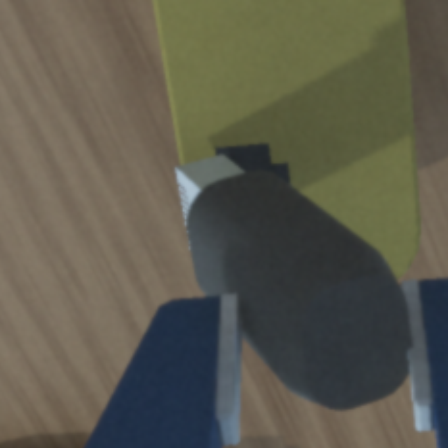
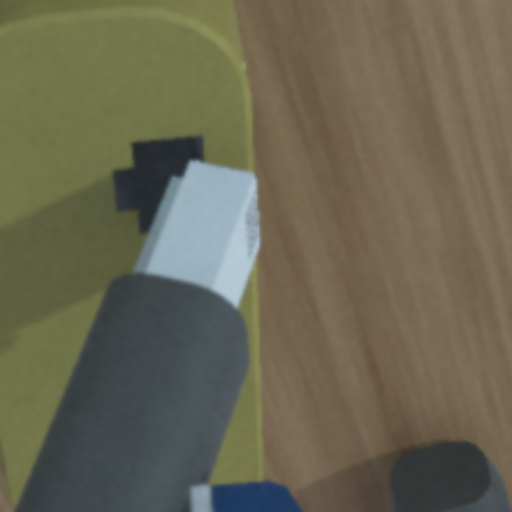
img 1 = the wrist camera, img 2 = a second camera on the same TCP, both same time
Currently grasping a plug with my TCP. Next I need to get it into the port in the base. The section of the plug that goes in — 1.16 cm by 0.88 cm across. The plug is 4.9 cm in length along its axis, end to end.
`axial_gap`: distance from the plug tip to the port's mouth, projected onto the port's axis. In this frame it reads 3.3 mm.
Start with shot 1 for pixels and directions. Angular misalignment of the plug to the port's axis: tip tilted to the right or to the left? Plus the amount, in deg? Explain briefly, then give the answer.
Tip at x=205, y=201
30 mm back along its center line: x=287, y=277
If it were straight, that would be at x=189, y=351
The difference has a component of 91.6 px to the right
At about 8.95 px/mm, that's 91.6 / 8.95 = 10.2 mm
Its tail end leans asin(10.2 / 30) = 20° that way, so its tip points to the left
So: Left, 20°

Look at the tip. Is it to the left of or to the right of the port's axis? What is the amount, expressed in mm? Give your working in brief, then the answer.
Tip at x=205, y=201, port at x=247, y=184
Gap along the axis ≈ 3.3 mm
Pushed straight in, it lands at x=207, y=187
Its miss has a component of 39.7 px to the left
Scale that way ≈ 7.45 px/mm
Offset = 39.7 / 7.45 = 5.3 mm
So: Left, 5.3 mm

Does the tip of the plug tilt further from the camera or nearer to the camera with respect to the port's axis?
Further

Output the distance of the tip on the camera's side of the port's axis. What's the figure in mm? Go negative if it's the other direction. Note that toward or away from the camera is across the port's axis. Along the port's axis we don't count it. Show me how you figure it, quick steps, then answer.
Shot 1: tip at x=205, y=201, port at x=247, y=184
Shot 2: tip at x=226, y=201, port at x=170, y=185
Let g be the gap along the axis, d the offset away from shot 1's camera, and s the offset to the right in shot 1
s ≈ -5.3 mm
In shot 1 it looks 2.6 mm out along the axis: 0.55 g + 0.84 d + 0.02 s = 2.6
In shot 2 it looks 2.2 mm out along the axis: 0.63 g - 0.75 d - 0.18 s = 2.2
Solving: g = 3.3 mm, d = 1.1 mm
So: -1.1
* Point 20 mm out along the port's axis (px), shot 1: x=241, y=275
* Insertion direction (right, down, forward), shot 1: [0.02, -0.46, 0.89]
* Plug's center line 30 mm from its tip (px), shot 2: x=129, y=456
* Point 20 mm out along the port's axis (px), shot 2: x=186, y=321
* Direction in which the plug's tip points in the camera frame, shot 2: [0.36, -0.78, 0.52]
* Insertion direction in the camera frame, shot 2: [0.00, -0.64, 0.77]
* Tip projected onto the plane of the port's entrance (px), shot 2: x=223, y=180
